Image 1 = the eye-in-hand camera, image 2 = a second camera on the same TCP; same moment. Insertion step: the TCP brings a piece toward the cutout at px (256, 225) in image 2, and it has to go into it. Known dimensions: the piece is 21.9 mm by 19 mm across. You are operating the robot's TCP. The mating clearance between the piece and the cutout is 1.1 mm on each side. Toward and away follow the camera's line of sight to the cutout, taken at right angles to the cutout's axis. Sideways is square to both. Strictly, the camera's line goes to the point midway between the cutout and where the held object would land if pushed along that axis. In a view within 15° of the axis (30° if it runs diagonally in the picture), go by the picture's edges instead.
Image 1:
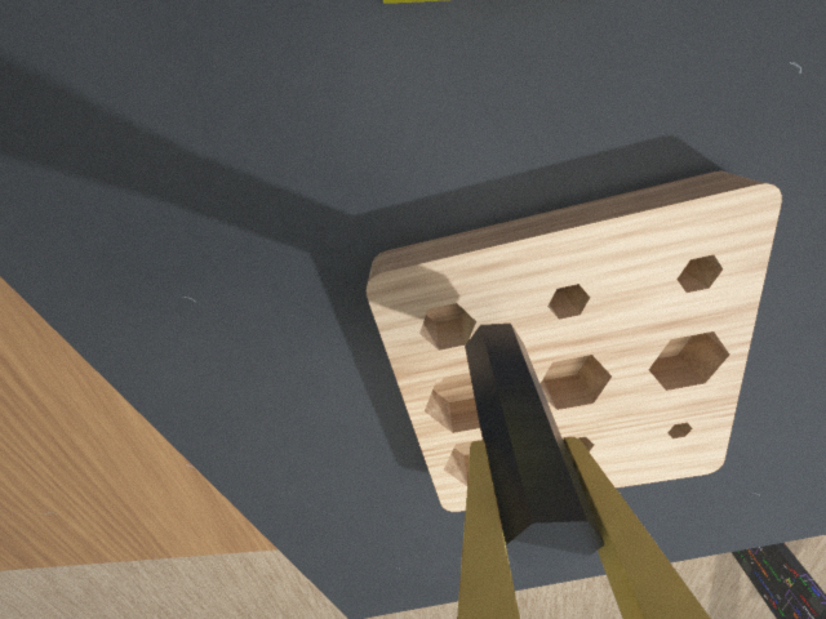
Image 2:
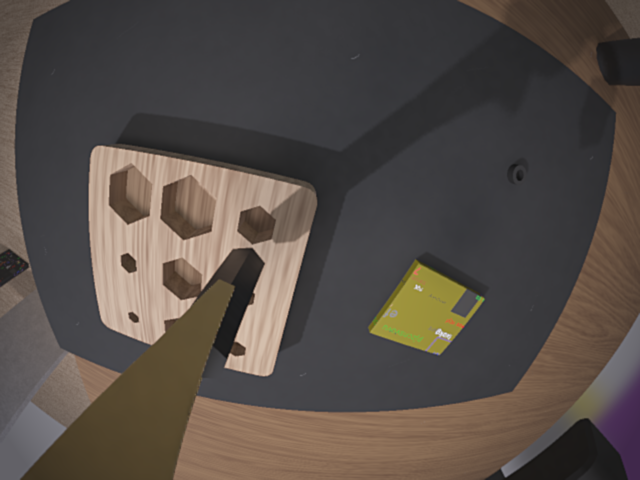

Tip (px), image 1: (494, 344)
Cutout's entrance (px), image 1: (447, 327)
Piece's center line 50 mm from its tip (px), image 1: (528, 461)
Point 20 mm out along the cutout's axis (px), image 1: (451, 356)
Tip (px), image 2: (245, 264)
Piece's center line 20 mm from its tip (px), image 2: (235, 282)
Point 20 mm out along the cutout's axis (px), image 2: (249, 237)
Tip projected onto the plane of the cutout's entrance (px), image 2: (251, 250)
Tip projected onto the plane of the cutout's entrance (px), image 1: (486, 318)
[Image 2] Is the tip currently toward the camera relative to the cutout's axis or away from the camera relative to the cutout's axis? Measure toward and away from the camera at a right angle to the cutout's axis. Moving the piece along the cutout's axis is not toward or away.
Away
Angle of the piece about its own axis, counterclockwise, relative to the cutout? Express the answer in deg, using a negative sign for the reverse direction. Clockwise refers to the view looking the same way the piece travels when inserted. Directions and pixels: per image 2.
-11
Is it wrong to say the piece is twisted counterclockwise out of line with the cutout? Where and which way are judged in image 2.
Yes
